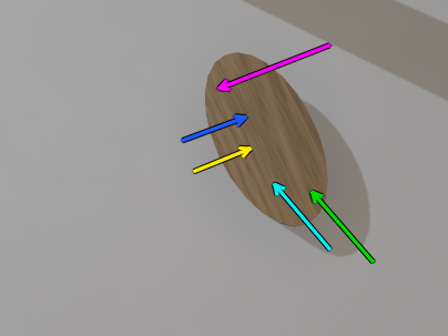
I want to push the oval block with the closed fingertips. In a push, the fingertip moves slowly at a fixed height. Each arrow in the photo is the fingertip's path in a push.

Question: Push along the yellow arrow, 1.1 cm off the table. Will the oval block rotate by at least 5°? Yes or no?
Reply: No
